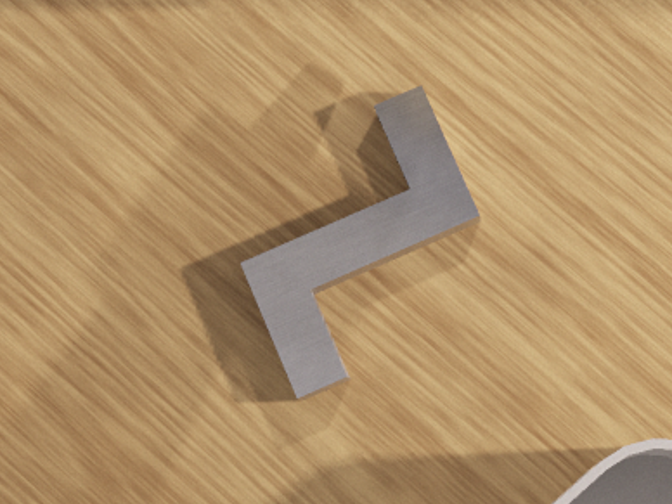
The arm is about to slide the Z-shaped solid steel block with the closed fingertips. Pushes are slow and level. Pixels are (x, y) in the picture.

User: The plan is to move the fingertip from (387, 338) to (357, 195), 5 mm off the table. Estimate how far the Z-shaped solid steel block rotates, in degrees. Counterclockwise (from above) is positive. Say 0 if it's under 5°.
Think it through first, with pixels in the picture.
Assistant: In the picture, it goes mostly up.
The center of mass is at (362, 242).
The push's line passes through the center of mass.
Pushing up, through the center of mass, slides it with almost no turn.
Answer: 0
